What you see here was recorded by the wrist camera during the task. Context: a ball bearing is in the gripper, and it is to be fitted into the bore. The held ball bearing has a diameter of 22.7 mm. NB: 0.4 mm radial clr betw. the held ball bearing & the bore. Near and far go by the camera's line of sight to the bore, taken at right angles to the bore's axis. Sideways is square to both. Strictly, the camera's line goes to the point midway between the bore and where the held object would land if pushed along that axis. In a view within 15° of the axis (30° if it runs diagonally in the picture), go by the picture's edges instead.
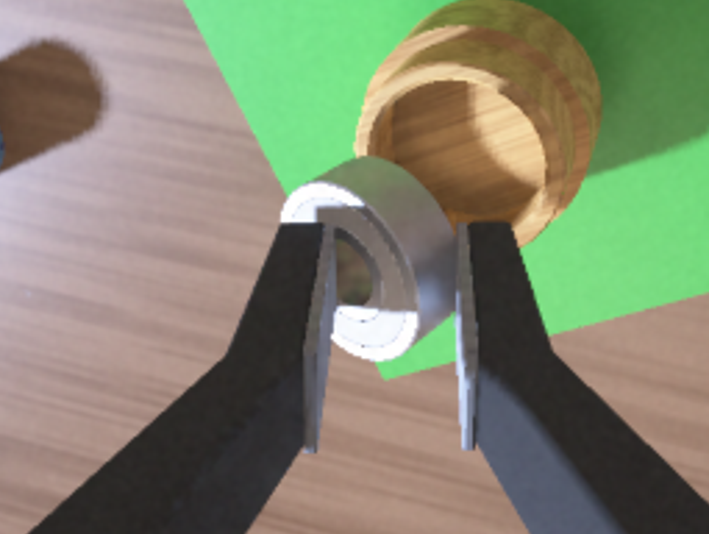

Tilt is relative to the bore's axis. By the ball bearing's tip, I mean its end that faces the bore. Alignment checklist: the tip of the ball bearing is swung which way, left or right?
right
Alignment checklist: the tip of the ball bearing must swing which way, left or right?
left
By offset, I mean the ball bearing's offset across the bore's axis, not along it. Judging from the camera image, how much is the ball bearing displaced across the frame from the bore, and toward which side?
2.3 mm toward the left
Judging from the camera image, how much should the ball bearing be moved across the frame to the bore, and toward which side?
2.3 mm toward the right
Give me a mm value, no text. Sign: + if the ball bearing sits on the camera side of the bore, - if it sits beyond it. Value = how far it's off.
-5.5
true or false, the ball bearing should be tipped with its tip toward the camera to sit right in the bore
false
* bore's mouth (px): (457, 164)
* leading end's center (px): (390, 242)
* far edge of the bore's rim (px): (419, 229)
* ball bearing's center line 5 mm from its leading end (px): (361, 261)
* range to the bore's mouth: 14.2 cm
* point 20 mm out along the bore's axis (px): (413, 241)
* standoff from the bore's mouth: 14.8 mm
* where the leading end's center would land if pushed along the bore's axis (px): (424, 186)
